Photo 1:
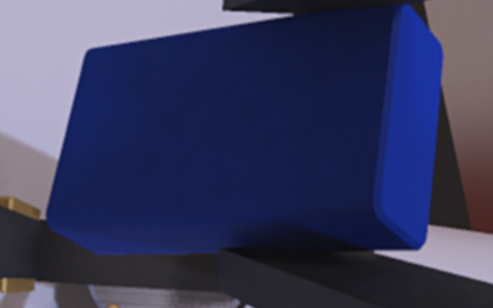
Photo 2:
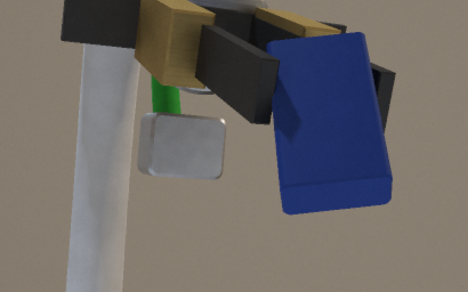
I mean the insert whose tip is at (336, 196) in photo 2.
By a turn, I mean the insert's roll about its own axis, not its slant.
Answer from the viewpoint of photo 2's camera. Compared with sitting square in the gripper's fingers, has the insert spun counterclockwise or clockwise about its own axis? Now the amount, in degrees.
24° counterclockwise
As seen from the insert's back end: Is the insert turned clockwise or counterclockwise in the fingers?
Clockwise
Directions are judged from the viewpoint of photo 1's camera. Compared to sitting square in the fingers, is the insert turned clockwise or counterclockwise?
Clockwise
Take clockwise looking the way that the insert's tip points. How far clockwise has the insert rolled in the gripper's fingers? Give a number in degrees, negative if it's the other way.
+24
